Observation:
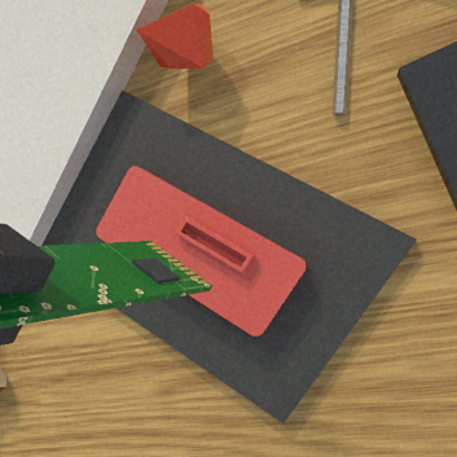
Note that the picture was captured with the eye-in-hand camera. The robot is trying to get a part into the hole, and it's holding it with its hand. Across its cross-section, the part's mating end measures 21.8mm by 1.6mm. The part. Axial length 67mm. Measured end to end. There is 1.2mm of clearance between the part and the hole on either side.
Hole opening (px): (212, 244)
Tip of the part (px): (179, 264)
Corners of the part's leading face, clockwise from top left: (151, 240), (213, 285), (210, 291), (149, 245)
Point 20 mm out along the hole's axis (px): (200, 243)
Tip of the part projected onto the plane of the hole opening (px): (217, 261)
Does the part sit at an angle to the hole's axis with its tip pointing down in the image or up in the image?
Up
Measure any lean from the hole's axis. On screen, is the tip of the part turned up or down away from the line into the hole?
up
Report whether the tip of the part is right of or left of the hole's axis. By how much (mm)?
1.6 mm right
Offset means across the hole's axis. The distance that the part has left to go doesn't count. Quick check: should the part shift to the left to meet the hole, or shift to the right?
It should shift to the left.
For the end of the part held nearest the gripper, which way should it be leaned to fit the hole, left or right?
right
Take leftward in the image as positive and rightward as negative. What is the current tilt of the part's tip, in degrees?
-20°
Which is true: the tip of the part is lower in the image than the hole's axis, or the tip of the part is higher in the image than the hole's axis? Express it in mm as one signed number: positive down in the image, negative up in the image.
6.1
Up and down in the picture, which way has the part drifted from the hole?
Down
